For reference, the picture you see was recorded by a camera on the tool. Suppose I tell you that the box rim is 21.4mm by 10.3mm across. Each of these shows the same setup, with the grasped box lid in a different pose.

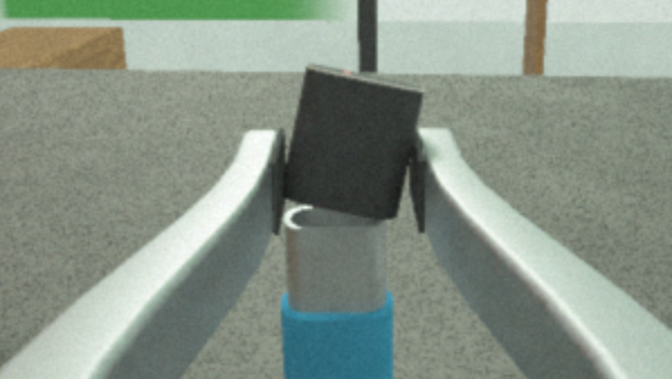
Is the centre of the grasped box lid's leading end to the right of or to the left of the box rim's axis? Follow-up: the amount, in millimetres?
0.8 mm right

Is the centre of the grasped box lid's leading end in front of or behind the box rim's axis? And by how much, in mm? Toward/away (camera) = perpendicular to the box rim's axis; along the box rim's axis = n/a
3.0 mm in front

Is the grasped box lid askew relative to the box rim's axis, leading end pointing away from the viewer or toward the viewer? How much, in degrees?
11.6° toward
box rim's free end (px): (335, 217)
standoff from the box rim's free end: 4.4 mm

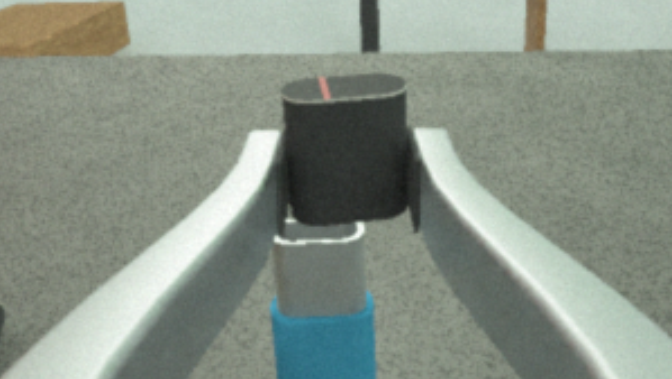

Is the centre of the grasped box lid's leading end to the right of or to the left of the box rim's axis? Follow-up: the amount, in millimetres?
7.4 mm right

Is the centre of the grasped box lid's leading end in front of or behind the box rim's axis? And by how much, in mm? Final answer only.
11.3 mm in front

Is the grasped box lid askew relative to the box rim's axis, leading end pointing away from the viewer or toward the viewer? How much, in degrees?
0.0°
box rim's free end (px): (317, 230)
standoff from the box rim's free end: 11.5 mm

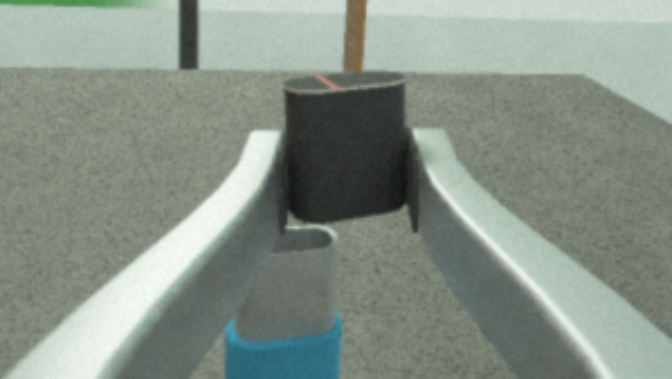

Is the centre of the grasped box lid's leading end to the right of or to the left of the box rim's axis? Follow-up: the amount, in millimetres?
12.4 mm right

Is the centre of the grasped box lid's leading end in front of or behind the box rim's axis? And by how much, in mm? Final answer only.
3.1 mm behind

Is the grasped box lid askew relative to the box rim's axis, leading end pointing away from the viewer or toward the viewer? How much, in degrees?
4.4° toward
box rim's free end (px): (287, 240)
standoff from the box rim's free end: 6.5 mm

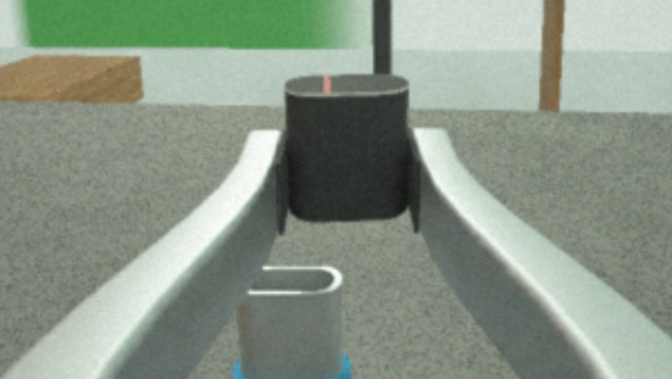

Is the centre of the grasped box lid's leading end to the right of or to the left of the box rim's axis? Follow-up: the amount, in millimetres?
12.8 mm right

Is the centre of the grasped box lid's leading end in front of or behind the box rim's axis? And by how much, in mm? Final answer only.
5.6 mm behind

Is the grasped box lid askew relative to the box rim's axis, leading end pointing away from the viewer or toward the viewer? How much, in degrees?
2.4° away
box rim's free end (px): (288, 279)
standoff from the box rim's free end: 12.6 mm

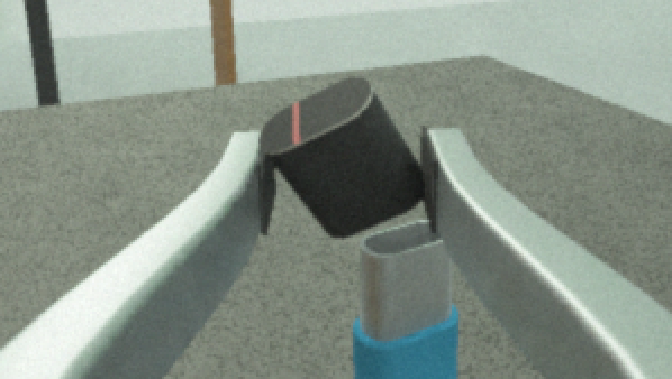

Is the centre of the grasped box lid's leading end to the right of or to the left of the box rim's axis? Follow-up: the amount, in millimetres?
6.7 mm left

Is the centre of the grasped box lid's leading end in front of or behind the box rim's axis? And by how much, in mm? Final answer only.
1.2 mm behind

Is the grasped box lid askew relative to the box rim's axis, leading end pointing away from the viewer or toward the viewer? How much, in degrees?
20.6° away
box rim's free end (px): (407, 237)
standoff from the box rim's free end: 7.2 mm

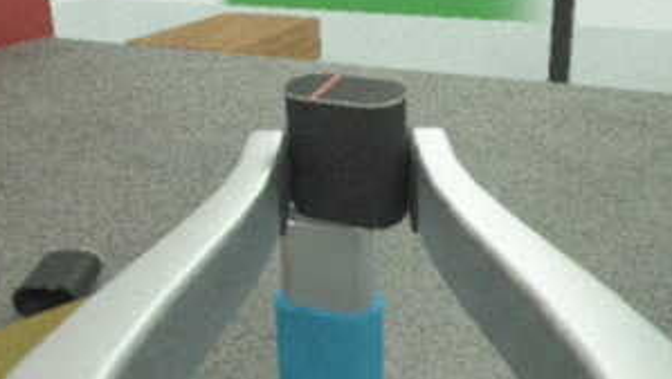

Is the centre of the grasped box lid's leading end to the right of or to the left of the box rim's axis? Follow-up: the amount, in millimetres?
5.0 mm right

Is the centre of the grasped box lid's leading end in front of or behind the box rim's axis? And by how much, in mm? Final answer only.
4.3 mm in front

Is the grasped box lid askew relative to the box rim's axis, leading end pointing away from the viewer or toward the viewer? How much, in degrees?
4.8° away
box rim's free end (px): (326, 216)
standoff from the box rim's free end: 4.0 mm

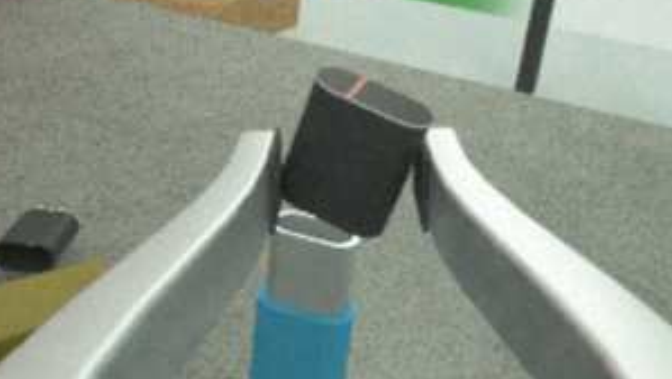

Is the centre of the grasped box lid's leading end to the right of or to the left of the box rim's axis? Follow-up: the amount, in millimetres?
2.7 mm right

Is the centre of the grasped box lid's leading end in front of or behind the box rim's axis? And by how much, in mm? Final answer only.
15.2 mm in front

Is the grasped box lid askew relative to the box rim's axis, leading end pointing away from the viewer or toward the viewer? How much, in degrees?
3.7° away
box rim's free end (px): (315, 228)
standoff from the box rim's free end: 14.6 mm

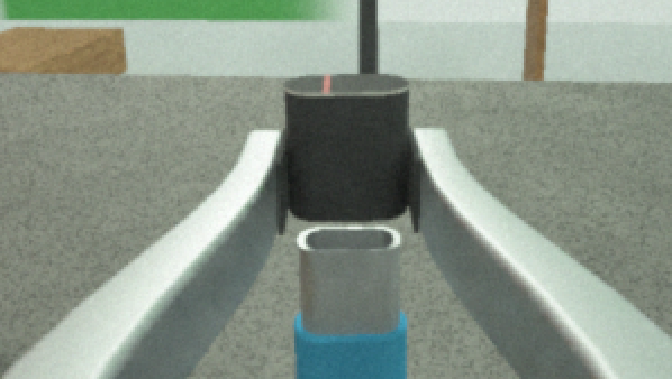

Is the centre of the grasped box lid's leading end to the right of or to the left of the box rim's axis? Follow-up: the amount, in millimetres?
0.0 mm

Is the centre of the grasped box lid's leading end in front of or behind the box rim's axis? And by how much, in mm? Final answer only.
0.0 mm

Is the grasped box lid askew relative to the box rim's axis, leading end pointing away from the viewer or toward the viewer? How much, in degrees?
0.0°
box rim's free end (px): (349, 238)
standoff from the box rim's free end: 7.2 mm
